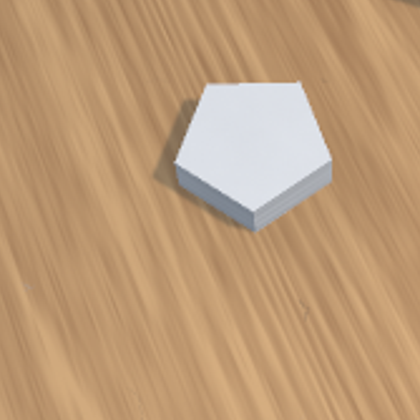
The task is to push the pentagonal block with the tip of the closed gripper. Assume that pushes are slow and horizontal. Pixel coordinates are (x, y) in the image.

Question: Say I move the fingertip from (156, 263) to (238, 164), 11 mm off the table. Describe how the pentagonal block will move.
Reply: It slides along with almost no turn.

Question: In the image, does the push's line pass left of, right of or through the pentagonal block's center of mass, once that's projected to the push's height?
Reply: Through it

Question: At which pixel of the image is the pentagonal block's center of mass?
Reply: (254, 150)
